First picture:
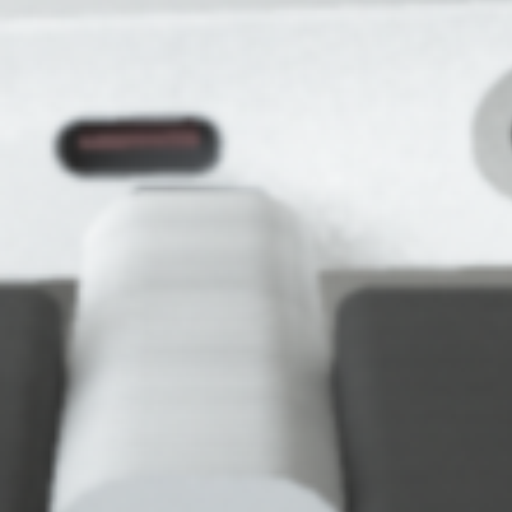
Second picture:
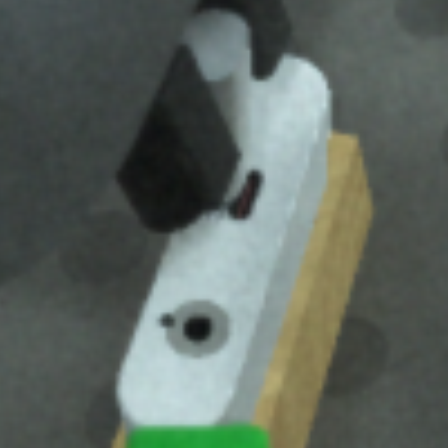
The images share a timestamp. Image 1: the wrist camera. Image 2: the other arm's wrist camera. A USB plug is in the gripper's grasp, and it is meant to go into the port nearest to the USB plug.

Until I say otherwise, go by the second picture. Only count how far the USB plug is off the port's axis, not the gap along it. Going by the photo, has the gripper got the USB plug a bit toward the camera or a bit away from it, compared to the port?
A bit toward the camera, 2.3 mm.
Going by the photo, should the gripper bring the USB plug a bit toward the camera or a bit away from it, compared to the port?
A bit away from the camera, 2.3 mm.
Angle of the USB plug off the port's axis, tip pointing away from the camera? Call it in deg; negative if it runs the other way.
0
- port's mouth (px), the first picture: (139, 146)
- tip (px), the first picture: (200, 205)
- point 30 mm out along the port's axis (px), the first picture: (119, 419)
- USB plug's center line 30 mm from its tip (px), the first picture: (198, 495)
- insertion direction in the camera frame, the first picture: [0.00, -0.51, 0.86]
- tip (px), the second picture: (220, 199)
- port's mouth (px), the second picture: (244, 194)
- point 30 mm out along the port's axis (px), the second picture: (237, 66)
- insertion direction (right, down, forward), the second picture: [-0.11, 0.59, 0.80]
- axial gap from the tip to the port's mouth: 2.7 mm
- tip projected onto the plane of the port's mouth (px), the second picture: (221, 209)
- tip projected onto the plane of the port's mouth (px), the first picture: (200, 185)
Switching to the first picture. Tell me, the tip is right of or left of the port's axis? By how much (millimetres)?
right, 3.5 mm
